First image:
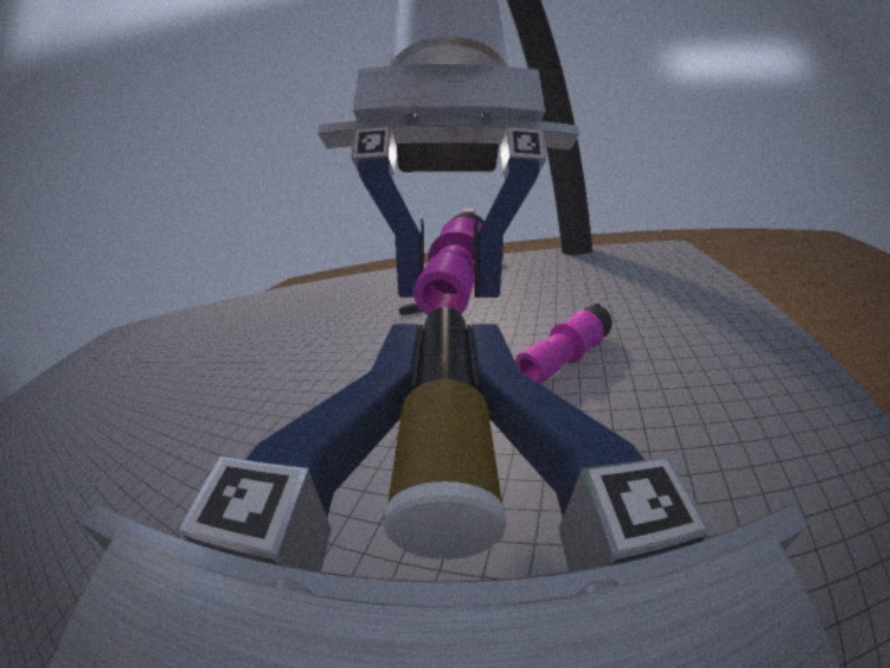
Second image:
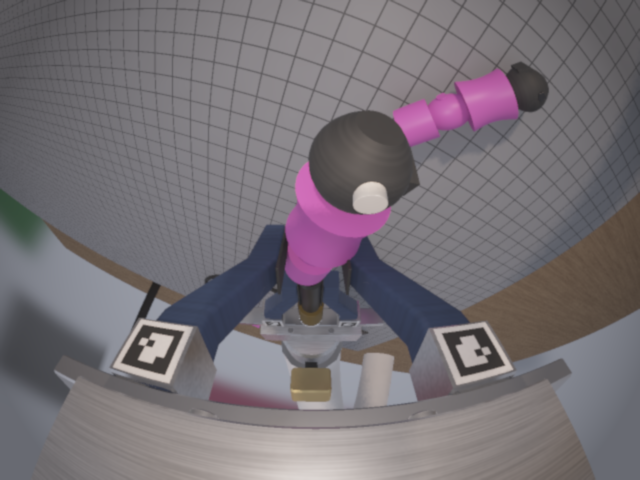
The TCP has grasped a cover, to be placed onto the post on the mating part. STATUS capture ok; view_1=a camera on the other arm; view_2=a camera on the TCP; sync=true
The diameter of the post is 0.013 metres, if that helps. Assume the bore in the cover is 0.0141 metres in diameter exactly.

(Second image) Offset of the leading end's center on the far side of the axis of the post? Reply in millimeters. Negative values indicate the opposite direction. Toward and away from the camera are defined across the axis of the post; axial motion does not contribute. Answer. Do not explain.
-1.8
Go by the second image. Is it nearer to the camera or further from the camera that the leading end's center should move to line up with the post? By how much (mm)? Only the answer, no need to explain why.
Further, 1.8 mm
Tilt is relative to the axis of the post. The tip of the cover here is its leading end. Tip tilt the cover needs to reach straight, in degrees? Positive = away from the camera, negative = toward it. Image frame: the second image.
-9°
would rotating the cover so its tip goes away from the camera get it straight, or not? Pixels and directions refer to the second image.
no
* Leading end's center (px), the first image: (440, 296)
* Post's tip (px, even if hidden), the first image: (444, 324)
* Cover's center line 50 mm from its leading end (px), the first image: (461, 247)
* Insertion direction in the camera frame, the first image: [0.00, 0.45, -0.89]
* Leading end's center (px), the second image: (306, 263)
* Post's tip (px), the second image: (310, 278)
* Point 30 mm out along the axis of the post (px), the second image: (309, 248)
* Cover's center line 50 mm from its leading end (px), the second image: (336, 208)
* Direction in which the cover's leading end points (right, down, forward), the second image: [-0.22, 0.40, 0.89]
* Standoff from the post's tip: 19.7 mm
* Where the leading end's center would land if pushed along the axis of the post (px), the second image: (307, 281)
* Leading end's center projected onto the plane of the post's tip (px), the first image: (439, 319)
